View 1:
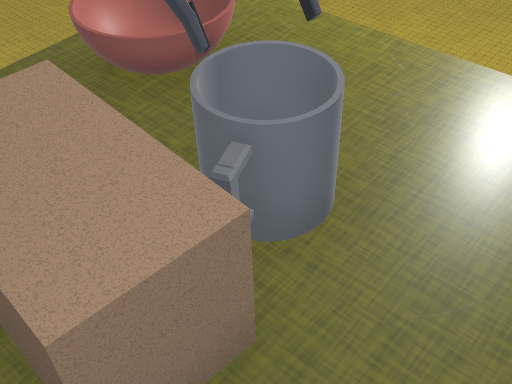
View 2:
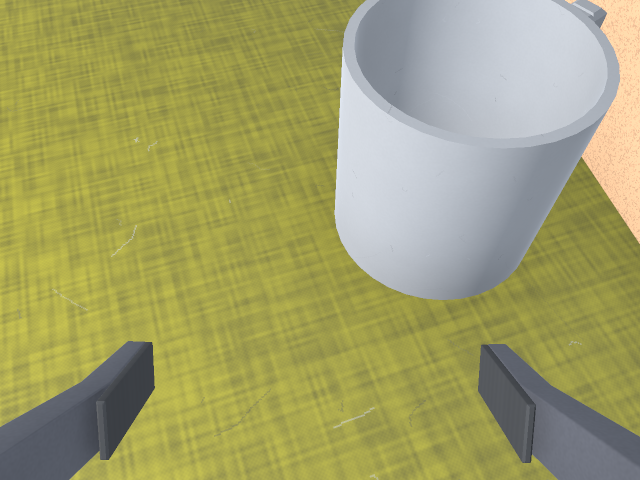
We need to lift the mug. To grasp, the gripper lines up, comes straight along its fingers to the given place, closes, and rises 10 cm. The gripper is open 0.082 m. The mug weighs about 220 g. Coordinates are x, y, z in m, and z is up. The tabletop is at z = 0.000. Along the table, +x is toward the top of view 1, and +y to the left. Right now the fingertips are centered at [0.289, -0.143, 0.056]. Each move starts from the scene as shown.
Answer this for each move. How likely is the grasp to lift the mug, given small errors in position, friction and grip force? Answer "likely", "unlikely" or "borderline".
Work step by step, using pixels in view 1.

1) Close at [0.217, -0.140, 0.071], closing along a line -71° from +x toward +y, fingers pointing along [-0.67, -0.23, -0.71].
Open fingertips: [188, 83] and [320, 56]
Their height above the table: 0.071 m
Way in: clear.
The fingers overlap it by 0.016 m from their tips.
They meet a corner or a slope.
That's too steep for friction to hold.
Answer: unlikely

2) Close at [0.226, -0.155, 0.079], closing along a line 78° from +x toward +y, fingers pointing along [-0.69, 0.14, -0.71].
Open fingertips: [213, 43] and [350, 54]
Their height above the table: 0.079 m
Way in: clear.
The fingers overlap it by 0.003 m from their tips.
They meet a corner or a slope.
That's too steep for friction to hold.
Answer: unlikely
